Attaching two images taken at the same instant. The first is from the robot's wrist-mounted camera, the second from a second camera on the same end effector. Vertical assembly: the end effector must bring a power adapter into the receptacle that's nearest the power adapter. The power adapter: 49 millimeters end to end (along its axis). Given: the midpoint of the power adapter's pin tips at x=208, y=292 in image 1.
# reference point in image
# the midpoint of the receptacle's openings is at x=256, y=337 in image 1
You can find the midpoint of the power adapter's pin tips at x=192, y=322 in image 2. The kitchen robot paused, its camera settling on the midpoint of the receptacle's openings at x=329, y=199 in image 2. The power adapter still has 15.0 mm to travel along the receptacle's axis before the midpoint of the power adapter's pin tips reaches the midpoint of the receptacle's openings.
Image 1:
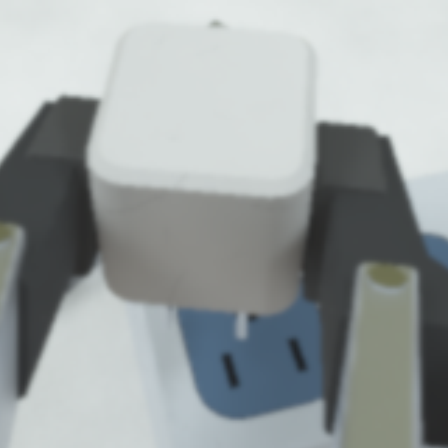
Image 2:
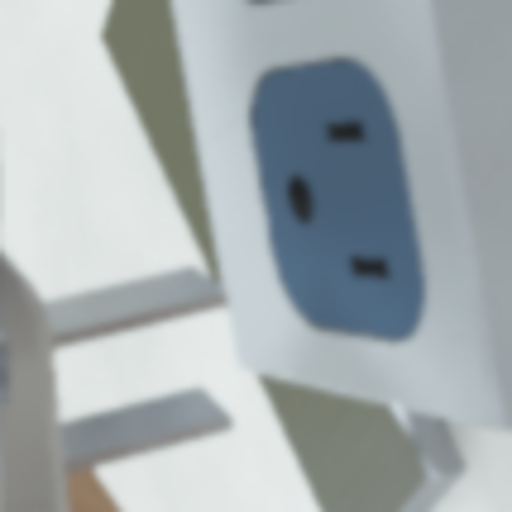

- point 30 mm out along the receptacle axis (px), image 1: x=268, y=241
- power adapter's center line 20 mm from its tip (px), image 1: x=208, y=222
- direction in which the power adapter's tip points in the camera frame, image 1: [-0.01, 0.74, 0.67]
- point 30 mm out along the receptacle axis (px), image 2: x=32, y=260
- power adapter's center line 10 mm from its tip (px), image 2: x=93, y=347
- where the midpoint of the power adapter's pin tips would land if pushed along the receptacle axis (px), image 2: x=335, y=291
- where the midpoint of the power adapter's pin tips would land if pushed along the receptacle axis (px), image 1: x=205, y=337
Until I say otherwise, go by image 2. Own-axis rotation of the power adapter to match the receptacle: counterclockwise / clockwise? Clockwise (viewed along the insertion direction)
counterclockwise
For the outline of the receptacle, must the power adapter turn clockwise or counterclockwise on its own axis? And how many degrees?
21° counterclockwise
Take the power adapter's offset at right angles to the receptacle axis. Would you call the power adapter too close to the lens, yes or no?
No
